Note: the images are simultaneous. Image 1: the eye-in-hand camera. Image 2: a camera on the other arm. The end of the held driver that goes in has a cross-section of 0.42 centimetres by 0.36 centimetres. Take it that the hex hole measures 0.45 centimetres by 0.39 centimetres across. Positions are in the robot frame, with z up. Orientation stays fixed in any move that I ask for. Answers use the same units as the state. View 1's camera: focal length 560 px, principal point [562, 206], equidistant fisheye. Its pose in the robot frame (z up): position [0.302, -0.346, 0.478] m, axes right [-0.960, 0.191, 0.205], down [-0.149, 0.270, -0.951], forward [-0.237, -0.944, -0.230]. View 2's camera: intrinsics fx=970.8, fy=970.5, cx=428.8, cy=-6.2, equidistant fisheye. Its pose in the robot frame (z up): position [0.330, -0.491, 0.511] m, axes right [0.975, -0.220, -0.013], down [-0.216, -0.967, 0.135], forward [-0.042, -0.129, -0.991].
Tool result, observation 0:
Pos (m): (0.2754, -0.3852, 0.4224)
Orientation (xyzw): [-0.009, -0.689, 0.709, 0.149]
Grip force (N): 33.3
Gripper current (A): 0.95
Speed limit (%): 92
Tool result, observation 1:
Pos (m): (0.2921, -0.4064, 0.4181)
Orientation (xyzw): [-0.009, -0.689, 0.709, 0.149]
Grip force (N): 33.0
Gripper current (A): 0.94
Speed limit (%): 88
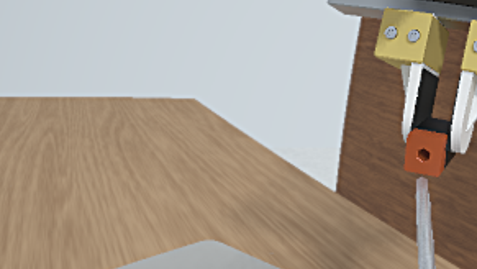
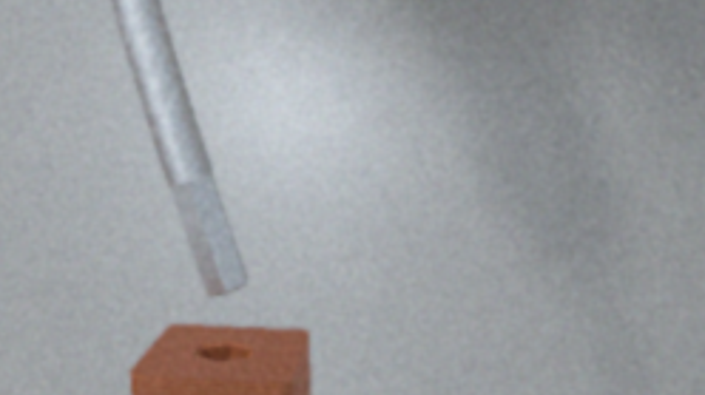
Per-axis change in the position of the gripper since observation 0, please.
(0.0167, -0.0212, -0.0043)
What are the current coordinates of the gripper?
(0.2921, -0.4064, 0.4181)
